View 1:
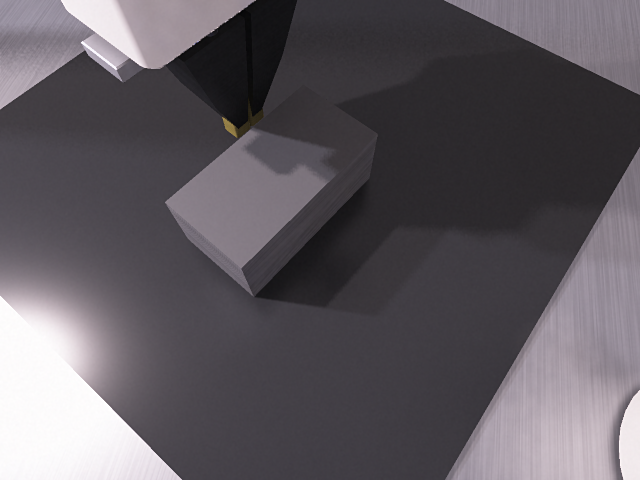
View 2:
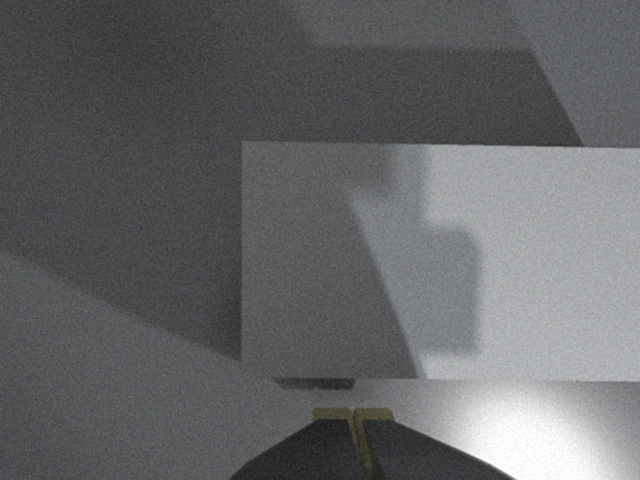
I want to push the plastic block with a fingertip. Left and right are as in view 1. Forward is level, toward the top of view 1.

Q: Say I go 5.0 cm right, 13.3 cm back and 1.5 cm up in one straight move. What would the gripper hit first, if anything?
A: The plastic block
